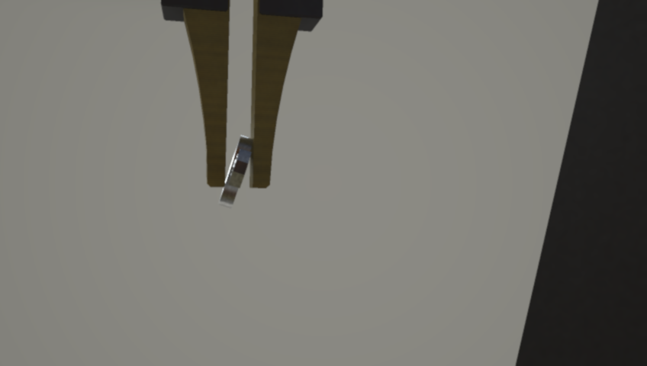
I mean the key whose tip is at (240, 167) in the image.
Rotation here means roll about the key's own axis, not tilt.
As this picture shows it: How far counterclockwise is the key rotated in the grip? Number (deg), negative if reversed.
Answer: -16
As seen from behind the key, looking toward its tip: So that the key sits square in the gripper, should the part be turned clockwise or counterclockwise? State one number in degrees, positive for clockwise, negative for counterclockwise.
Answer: 16
